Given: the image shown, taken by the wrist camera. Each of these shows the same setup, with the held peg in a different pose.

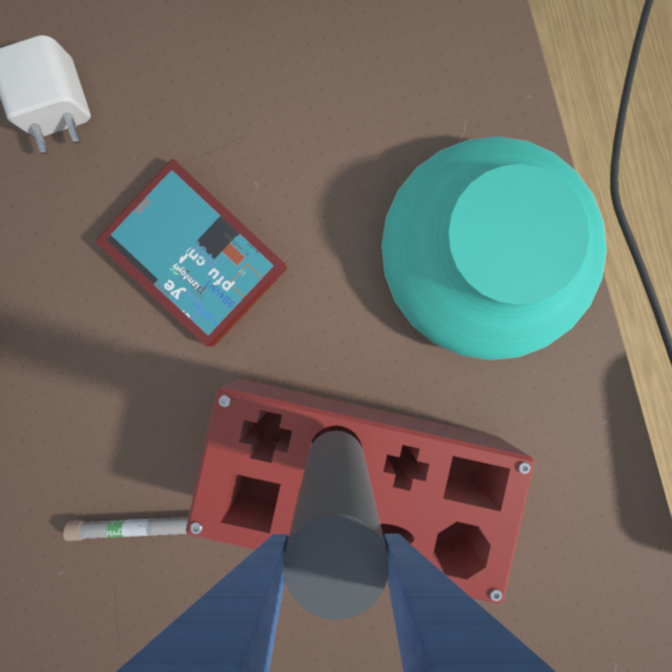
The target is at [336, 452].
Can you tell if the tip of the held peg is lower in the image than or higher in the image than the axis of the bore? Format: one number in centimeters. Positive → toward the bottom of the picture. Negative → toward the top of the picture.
0.0

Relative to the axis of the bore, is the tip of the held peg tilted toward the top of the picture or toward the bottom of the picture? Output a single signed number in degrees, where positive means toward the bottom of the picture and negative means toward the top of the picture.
0

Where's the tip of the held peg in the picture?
[336, 459]

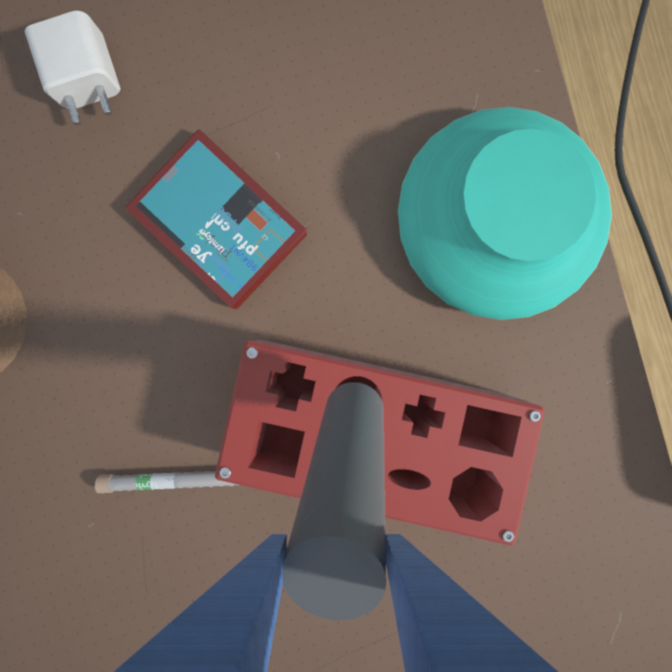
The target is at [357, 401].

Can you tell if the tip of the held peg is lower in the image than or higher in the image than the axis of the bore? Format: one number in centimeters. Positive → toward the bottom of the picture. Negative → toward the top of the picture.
-0.1

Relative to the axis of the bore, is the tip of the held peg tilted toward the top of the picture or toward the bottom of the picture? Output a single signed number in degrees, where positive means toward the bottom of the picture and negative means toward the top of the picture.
-17

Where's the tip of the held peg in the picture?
[354, 409]

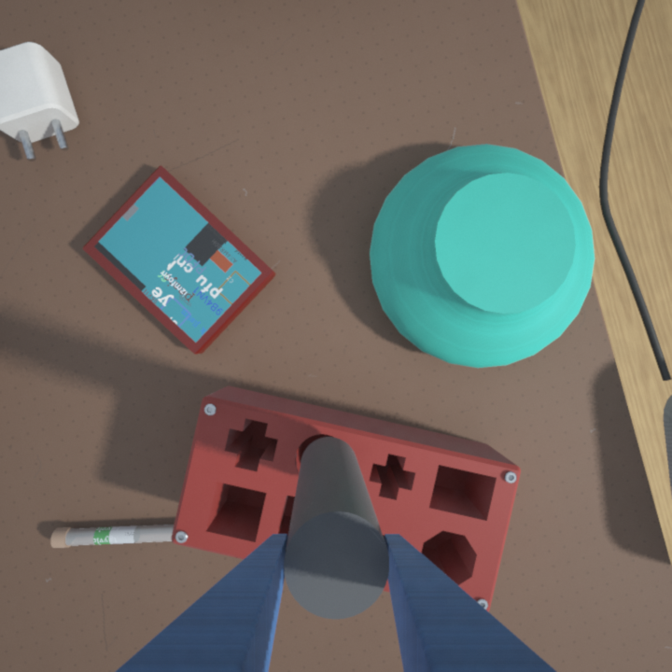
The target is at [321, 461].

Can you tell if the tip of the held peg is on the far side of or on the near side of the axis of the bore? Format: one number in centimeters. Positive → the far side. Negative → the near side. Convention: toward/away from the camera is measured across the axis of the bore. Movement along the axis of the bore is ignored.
-0.2

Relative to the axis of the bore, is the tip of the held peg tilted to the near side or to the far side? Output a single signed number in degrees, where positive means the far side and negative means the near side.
+2

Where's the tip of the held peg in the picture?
[329, 465]

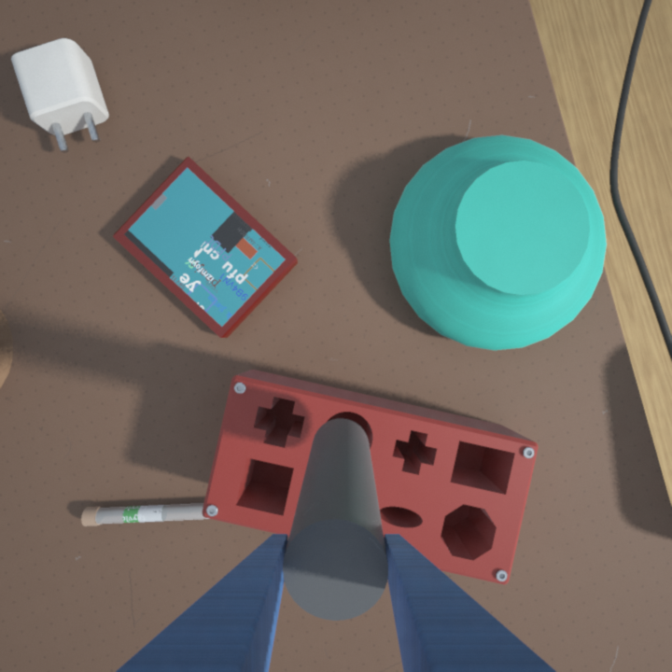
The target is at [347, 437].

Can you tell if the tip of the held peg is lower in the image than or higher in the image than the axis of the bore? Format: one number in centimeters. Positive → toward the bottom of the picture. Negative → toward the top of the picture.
0.0

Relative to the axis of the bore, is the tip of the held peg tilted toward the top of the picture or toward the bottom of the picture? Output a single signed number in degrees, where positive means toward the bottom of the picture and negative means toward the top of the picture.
-5

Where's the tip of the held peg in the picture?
[340, 446]

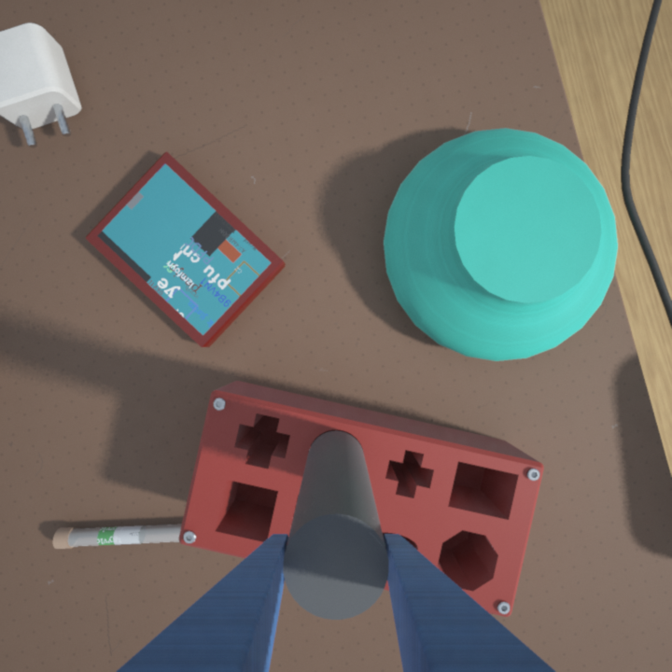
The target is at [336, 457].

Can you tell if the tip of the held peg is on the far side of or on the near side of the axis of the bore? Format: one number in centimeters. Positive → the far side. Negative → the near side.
0.0

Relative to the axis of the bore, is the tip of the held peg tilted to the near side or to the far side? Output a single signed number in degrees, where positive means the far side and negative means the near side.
0

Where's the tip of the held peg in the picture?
[336, 459]

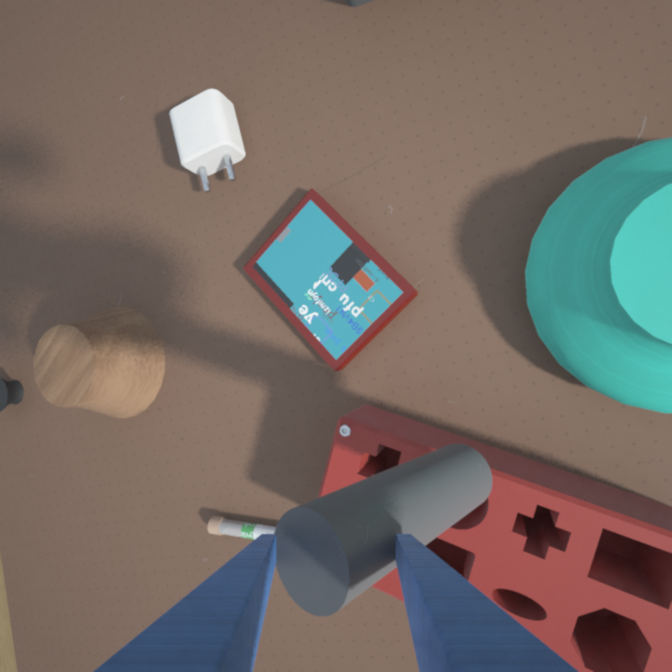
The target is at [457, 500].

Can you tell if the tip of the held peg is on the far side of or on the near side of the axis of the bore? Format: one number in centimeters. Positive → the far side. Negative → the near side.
-1.5

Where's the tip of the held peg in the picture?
[461, 475]
